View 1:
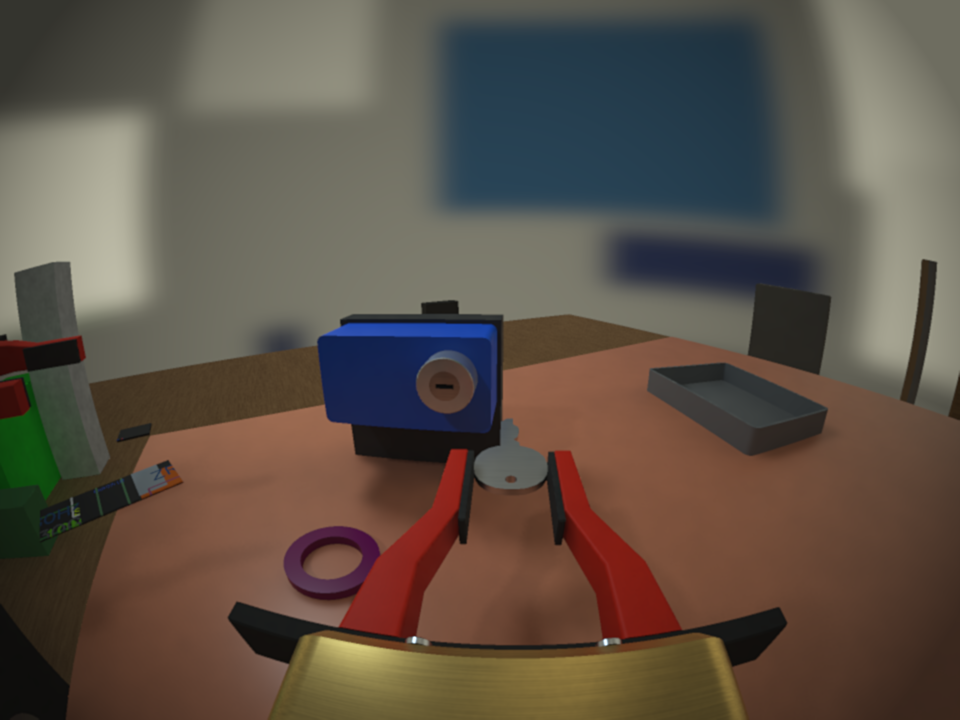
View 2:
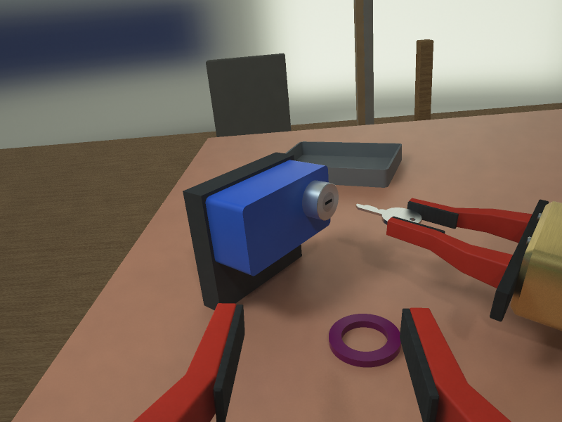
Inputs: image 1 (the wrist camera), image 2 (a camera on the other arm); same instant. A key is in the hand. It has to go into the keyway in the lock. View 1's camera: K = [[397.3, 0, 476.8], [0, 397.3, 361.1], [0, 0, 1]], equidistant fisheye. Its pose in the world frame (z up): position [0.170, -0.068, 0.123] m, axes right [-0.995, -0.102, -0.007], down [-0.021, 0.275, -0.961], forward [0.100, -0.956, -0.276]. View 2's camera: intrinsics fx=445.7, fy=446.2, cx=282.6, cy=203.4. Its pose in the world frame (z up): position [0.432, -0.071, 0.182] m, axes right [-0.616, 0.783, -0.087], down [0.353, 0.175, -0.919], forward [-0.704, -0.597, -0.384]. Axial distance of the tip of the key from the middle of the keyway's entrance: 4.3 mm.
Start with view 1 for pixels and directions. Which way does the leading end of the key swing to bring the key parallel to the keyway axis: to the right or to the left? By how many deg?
Right, 5°

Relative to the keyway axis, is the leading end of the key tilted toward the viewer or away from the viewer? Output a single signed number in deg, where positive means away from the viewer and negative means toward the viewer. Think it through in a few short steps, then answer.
If it were straight, the key would be seen about 25° from end-on
It's seen about 30° from end-on
Its tail end leans 30 - 25 = 5° away from the viewer, so its leading end points toward the viewer
Answer: -5

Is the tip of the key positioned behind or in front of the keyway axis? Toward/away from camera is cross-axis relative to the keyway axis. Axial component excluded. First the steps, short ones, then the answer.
View 1: leading end at (509, 420), keyway at (444, 386)
View 2: leading end at (356, 205), keyway at (328, 201)
Let g be the gap along the axis, d the offset away from view 1's camera, and s the offset to the right in view 1
s ≈ 31.3 mm
In view 1 it looks -2.1 mm out along the axis: 0.39 g + 0.9 d - 0.21 s = -2.1
In view 2 it looks 20.4 mm out along the axis: 0.85 g + 0.09 d + 0.53 s = 20.4
Solving: g = 4.1 mm, d = 3.2 mm
Answer: Behind
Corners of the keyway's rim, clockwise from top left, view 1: (435, 383), (453, 384), (453, 389), (435, 388)
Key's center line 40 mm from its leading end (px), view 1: (510, 479)
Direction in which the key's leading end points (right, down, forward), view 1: [0.06, -0.37, 0.93]
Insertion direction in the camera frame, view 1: [0.12, -0.27, 0.95]
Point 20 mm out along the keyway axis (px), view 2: (354, 207)
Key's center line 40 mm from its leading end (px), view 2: (409, 220)
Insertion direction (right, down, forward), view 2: [-0.77, -0.18, 0.61]
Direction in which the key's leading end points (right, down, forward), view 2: [-0.81, -0.25, 0.53]
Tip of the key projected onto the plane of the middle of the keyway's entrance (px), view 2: (351, 204)
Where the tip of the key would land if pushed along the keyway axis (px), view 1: (510, 416)
